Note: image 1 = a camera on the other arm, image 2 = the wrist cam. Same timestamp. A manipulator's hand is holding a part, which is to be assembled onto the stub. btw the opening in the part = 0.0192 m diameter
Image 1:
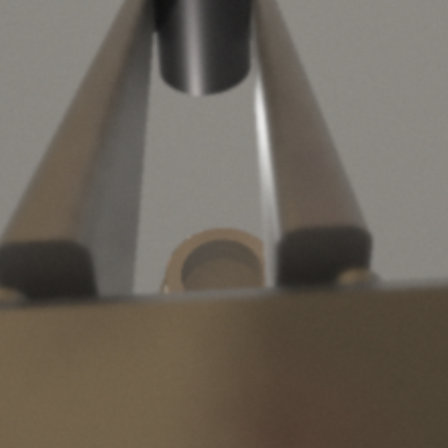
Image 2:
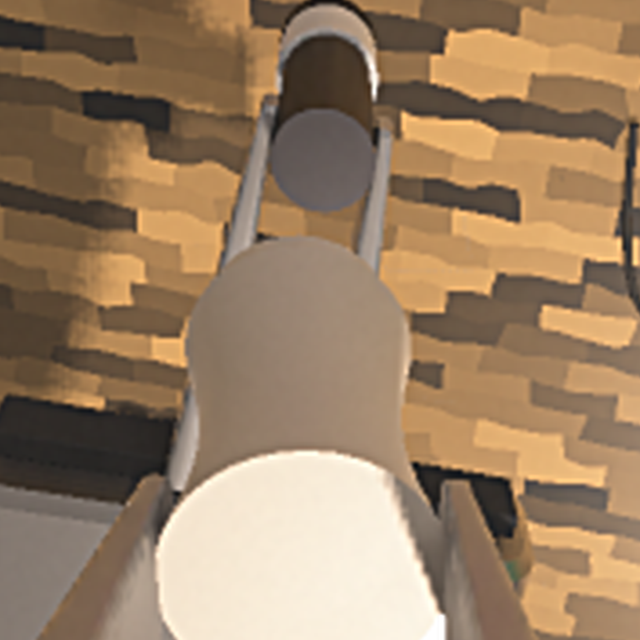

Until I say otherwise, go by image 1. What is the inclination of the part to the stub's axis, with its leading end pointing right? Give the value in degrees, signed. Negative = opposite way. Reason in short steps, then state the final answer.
Leading end at (222, 273)
10 mm back along its center line: (221, 299)
If it were straight, that would be at (223, 299)
The difference has a component of 1.7 px left
At about 4.14 px/mm, that's 1.7 / 4.14 = 0.4 mm
Its tail end leans asin(0.4 / 10) = 2° that way, so its leading end points right
=> +2

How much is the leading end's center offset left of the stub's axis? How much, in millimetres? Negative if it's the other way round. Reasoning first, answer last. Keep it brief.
Leading end at (222, 273), stub at (205, 64)
Gap along the axis ≈ 58.7 mm
Pushed straight on, it lands at (214, 78)
Its miss has a component of 8.5 px right
Scale that way ≈ 5.06 px/mm
Offset = 8.5 / 5.06 = 1.7 mm
=> -1.7

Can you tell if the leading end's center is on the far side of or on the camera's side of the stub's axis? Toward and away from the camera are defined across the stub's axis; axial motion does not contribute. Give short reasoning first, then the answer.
Image 1: leading end at (222, 273), stub at (205, 64)
Image 2: leading end at (298, 325), stub at (323, 161)
Let g be the gap along the axis, d the offset away from image 1's camera, and s the offset to the right in image 1
s ≈ 1.7 mm
In image 1 it looks 48.8 mm out along the axis: 0.78 g - 0.62 d = 48.8
In image 2 it looks 22.5 mm out along the axis: 0.32 g - 0.93 d - 0.16 s = 22.5
Solving: g = 59.3 mm, d = -4.1 mm
=> camera's side

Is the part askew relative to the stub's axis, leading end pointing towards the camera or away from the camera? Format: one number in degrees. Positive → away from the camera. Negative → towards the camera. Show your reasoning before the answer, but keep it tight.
Leading end at (222, 273)
10 mm back along its center line: (221, 299)
If it were straight, that would be at (223, 299)
The difference has a component of 0.2 px away from the camera
At about 3.67 px/mm, that's 0.2 / 3.67 = 0.1 mm
Its tail end leans asin(0.1 / 10) = 1° that way, so its leading end points towards the camera
=> -1
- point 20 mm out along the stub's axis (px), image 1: (208, 138)
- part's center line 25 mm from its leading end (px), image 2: (300, 411)
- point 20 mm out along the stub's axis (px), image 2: (321, 201)
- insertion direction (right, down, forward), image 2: [-0.06, -0.53, 0.85]
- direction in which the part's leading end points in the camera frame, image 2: [-0.10, -0.53, 0.84]
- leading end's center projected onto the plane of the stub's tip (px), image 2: (308, 183)

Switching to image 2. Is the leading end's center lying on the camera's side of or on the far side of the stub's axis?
far side

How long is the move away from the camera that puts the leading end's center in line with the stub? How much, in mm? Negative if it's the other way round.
-4.1

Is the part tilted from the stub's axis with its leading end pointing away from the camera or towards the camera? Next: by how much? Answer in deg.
0 degrees

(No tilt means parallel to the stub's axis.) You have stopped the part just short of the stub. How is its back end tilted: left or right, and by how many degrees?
Right, 2°

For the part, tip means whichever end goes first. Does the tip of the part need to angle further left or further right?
Further right

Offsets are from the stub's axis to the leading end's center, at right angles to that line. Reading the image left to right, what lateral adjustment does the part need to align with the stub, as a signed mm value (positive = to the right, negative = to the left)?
+2.3 mm
